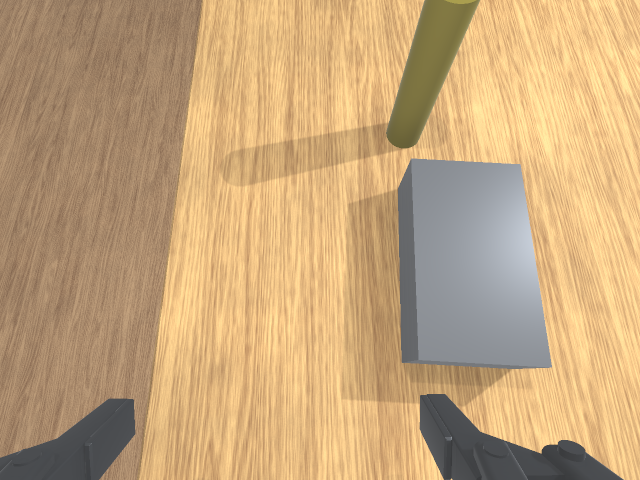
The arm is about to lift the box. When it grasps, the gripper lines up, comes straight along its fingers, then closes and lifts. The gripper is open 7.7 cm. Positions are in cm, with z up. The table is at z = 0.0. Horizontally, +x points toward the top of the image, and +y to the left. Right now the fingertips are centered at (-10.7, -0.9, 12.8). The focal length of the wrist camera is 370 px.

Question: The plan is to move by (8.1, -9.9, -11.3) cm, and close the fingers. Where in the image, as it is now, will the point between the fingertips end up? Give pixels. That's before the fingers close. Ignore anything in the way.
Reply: (454, 256)

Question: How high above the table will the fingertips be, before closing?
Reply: 1.5 cm

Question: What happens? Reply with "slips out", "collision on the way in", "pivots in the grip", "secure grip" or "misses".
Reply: secure grip
